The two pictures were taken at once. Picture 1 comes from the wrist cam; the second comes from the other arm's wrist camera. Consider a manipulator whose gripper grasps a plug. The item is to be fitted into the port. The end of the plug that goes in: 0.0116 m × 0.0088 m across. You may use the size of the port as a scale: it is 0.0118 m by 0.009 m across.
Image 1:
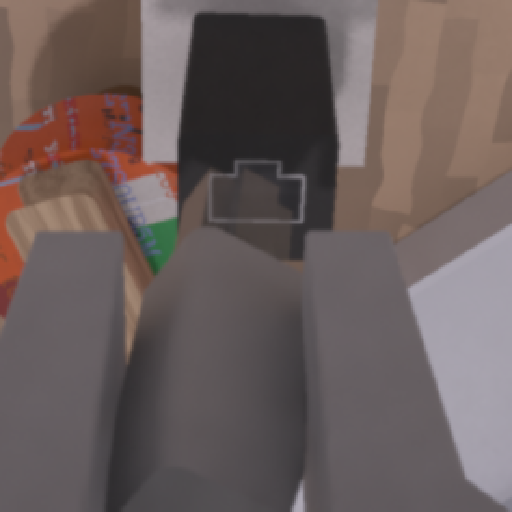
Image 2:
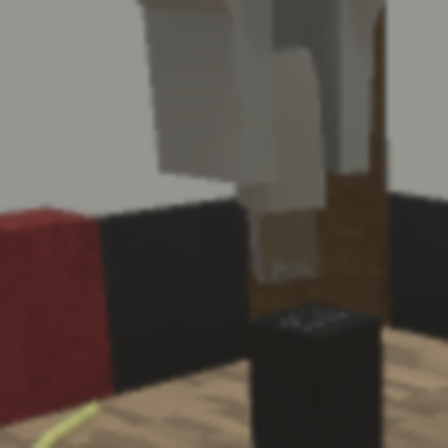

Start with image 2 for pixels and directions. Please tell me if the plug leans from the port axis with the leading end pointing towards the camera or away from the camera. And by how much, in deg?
3° away

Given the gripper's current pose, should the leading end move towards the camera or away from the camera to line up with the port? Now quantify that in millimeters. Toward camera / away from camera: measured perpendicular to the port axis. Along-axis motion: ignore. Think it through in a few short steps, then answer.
Image 2: leading end at (286, 276), port at (314, 318)
Image 1: leading end at (238, 206), port at (256, 198)
Let g be the gap along the axis, d the offset away from image 2's camera, and s the offset to the right in image 2
s ≈ -5.3 mm
In image 2 it looks 8.8 mm out along the axis: 0.97 g + 0.25 d = 8.8
In image 1 it looks -2.2 mm across the axis (right is positive): 0.75 d + 0.66 s = -2.2
Solving: g = 8.6 mm, d = 1.7 mm
Answer: 1.7 mm towards

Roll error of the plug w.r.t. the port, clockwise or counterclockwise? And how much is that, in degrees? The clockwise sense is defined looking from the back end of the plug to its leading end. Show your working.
Across its leading end, its midline runs from (258, 280) to (314, 273)
Matched to the port, that would run from (266, 283) to (305, 270)
So it's rolled about 30° clockwise
Answer: 30° clockwise

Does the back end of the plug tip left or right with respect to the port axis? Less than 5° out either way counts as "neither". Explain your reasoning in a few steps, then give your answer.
Leading end at (286, 276)
30 mm back along its center line: (275, 129)
If it were straight, that would be at (280, 128)
The difference has a component of 4.9 px left
At about 5.25 px/mm, that's 4.9 / 5.25 = 0.9 mm
Its back end leans asin(0.9 / 30) = 2° that way, so its leading end points right
Answer: neither
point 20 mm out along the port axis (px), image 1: (255, 302)
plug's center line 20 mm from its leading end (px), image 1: (222, 321)
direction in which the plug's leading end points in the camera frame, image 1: [0.02, -0.43, 0.90]
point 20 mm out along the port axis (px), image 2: (311, 223)
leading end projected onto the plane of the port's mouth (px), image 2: (288, 317)
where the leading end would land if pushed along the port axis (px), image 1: (239, 166)

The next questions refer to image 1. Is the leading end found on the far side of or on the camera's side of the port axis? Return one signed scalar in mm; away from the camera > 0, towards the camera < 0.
-5.1

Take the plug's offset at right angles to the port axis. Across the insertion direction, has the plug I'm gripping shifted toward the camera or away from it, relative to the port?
It has shifted toward the camera.

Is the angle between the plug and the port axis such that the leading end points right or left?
right

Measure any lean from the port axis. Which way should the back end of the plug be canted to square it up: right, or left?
It should be canted right.
